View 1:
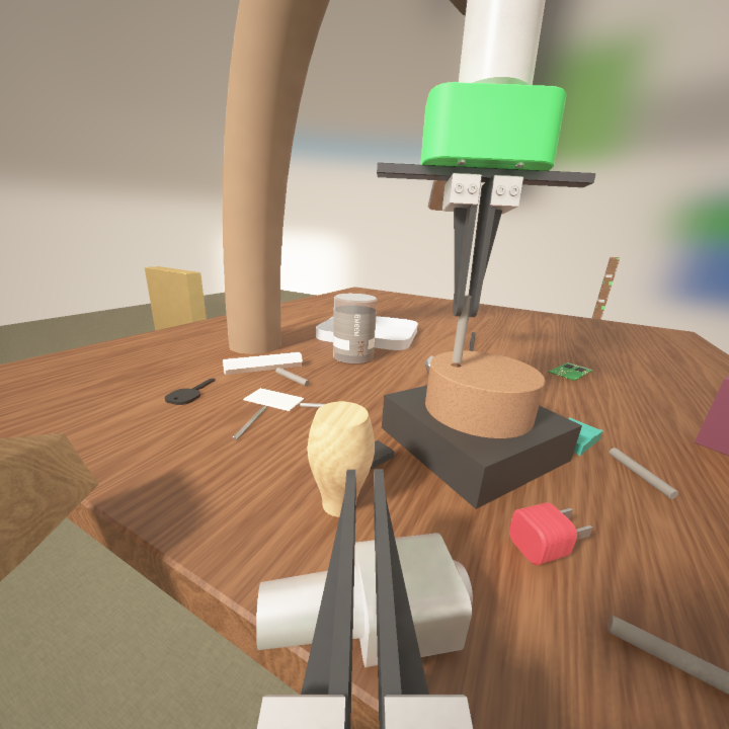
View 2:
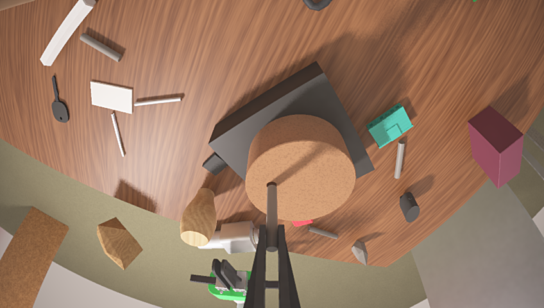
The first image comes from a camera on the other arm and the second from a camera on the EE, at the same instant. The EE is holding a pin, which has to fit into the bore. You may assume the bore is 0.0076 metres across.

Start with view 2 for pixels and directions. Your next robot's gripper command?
It's lined up and straight, so slide it straight in.
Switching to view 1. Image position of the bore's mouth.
[455, 365]
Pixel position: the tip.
[456, 361]
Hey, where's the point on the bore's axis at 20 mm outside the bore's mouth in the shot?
[460, 339]
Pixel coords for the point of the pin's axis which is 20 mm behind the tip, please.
[460, 335]
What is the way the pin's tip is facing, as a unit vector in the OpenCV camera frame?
[-0.05, 0.93, 0.36]
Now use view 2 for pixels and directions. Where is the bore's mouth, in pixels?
[271, 185]
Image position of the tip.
[272, 188]
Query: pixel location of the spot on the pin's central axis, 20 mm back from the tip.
[272, 210]
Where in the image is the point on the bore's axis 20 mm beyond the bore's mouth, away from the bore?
[271, 207]
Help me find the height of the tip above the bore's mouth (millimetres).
3 mm
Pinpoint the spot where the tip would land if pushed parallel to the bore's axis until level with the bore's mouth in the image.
[272, 185]
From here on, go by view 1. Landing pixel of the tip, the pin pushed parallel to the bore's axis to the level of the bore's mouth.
[456, 365]
